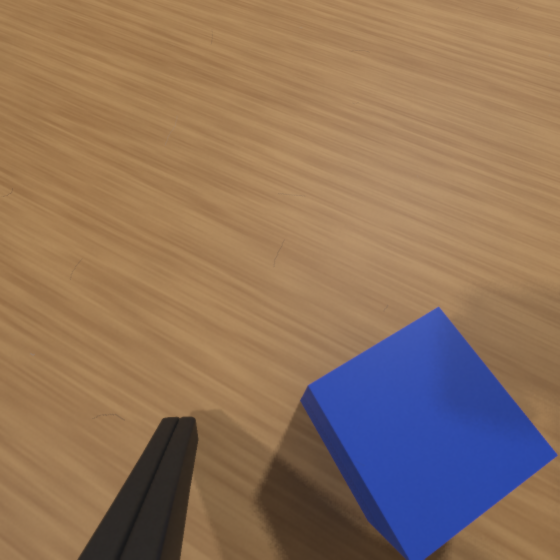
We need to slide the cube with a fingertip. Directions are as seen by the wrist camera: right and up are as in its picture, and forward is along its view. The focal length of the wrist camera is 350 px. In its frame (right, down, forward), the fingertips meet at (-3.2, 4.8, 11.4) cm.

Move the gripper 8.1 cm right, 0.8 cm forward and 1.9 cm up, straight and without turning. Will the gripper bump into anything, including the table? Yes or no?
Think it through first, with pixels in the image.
Path of the gripper's tip: (181, 426) to (419, 360)
Height above the table: 0.7 cm to 0.7 cm
After 3.6 cm, a finger hits the cube at (303, 396).
Answer: Yes
